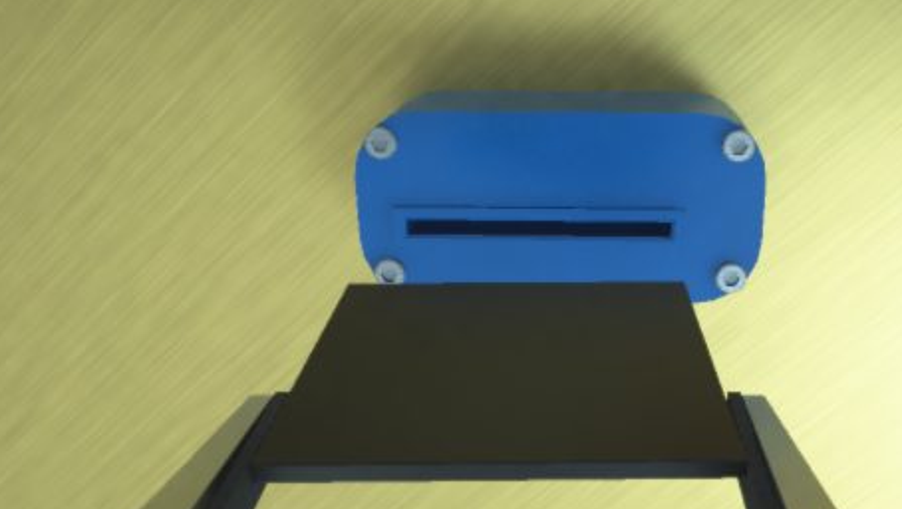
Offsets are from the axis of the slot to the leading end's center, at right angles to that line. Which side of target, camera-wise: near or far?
Near.

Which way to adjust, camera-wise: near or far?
Far.

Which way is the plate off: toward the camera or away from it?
Toward the camera, 2.7 mm.

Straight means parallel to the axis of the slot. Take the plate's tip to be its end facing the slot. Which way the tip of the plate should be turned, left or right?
It should be turned to the right.

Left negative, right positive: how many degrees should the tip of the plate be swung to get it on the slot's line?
4°

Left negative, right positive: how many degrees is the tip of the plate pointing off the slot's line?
-4°
